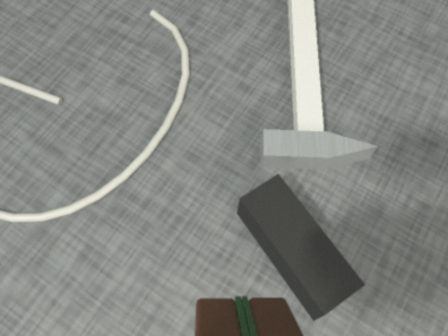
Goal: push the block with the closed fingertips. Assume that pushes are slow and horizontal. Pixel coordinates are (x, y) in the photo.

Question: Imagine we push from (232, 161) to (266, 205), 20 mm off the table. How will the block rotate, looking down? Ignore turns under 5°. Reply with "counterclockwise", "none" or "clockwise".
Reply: none
